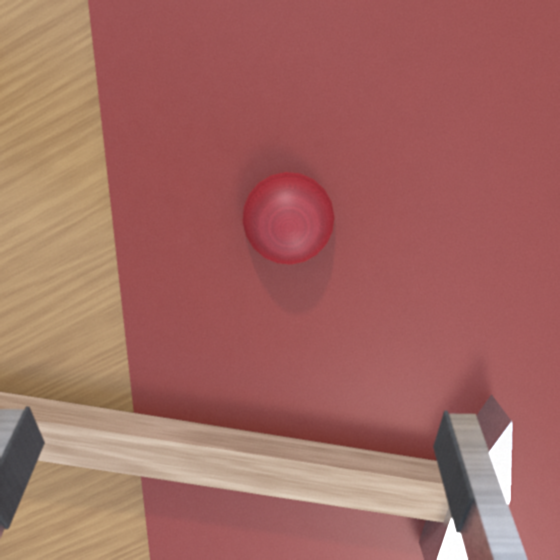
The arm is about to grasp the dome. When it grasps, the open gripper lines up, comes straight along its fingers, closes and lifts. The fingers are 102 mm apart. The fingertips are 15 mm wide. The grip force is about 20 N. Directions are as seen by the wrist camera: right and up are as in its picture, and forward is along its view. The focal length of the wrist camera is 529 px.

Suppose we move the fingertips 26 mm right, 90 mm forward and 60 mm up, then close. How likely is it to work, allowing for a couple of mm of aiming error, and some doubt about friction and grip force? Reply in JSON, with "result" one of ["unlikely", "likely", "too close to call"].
{"result": "too close to call"}
